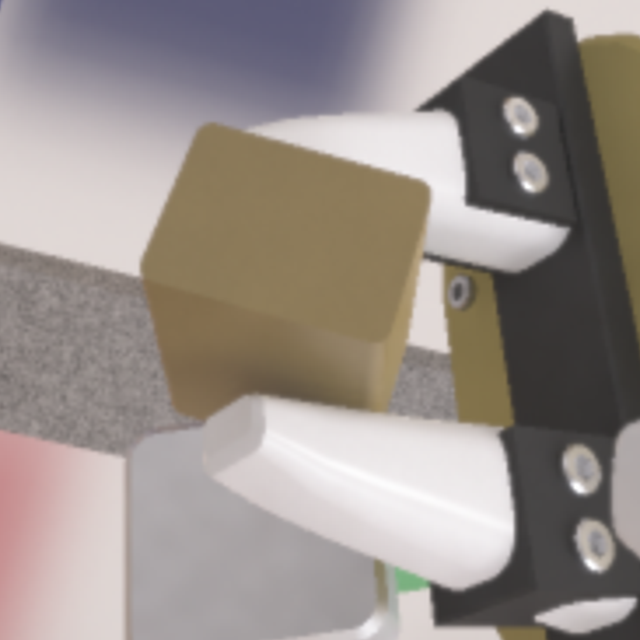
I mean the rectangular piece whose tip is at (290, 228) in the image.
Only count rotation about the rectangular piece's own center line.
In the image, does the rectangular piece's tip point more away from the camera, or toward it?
Toward

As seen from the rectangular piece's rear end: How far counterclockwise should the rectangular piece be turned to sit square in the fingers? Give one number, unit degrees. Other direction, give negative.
-22

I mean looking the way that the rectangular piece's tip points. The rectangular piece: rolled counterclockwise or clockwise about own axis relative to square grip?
Counterclockwise

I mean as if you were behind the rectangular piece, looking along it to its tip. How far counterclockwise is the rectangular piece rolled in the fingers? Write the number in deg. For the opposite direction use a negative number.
22

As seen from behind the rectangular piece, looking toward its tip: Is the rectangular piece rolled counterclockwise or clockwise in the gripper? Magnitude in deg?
22° counterclockwise
